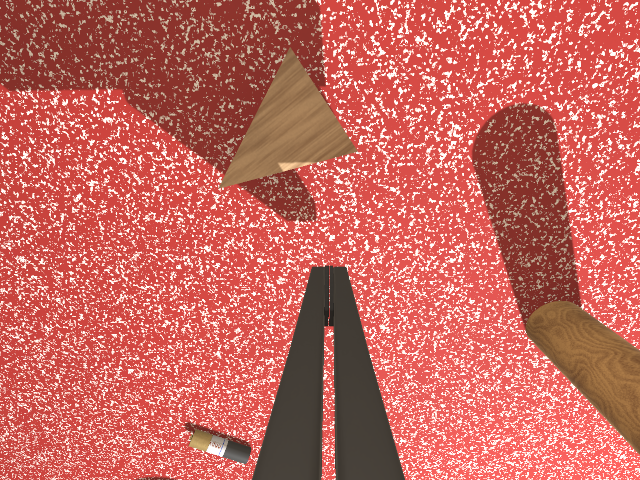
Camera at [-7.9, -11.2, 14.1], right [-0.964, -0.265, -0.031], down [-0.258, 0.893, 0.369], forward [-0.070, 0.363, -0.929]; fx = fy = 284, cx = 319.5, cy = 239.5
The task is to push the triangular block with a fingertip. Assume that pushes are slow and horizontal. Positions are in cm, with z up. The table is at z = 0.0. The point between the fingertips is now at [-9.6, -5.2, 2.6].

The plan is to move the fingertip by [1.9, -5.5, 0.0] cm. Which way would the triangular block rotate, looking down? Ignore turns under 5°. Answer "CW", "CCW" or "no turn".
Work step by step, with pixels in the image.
The push goes from [329, 273] to [320, 138].
In the image, it goes mostly up.
The center of mass is at [292, 132].
The push's line passes right of the center of mass.
Pushing up, right of the center of mass, turns it counterclockwise.
Answer: CCW

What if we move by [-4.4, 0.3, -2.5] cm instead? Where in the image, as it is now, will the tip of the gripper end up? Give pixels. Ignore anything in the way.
[403, 275]

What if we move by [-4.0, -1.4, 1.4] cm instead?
[433, 284]

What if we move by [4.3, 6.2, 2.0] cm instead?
[202, 384]

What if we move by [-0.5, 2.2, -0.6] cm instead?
[326, 306]

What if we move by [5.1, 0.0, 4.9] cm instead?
[156, 311]

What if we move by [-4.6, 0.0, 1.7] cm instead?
[436, 320]
